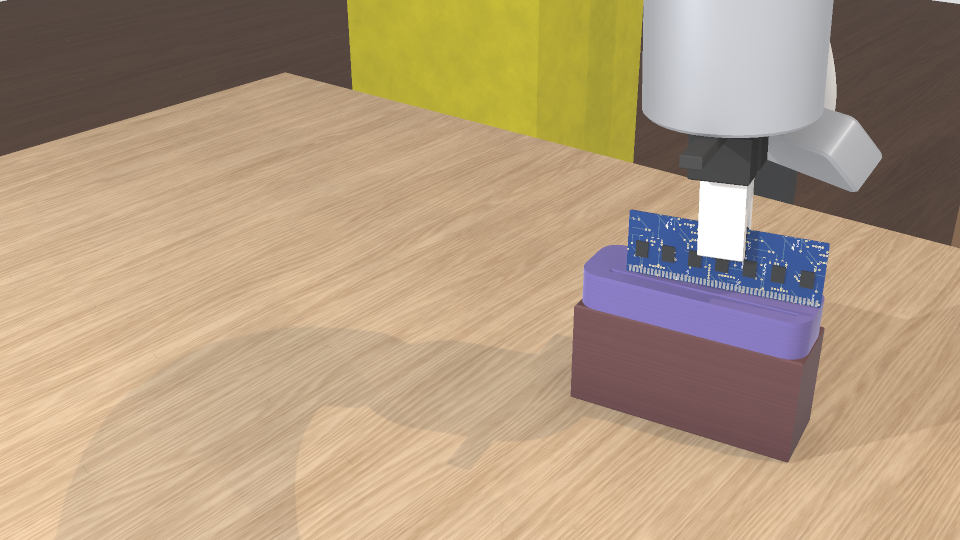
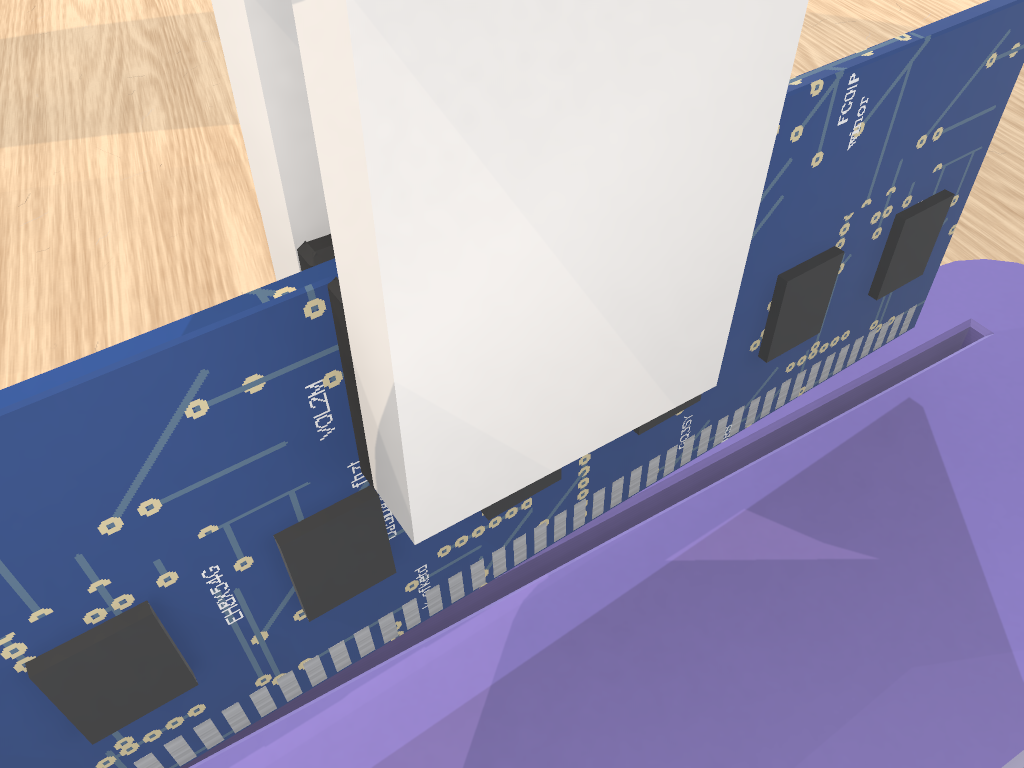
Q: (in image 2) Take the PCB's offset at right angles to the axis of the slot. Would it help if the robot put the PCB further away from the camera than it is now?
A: Yes
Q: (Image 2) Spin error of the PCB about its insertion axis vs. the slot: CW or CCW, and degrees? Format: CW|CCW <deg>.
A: CCW 4
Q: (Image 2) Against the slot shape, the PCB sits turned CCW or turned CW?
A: CCW
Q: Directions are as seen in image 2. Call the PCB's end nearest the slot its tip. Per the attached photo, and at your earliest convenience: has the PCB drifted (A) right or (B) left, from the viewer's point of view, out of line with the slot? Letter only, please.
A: B
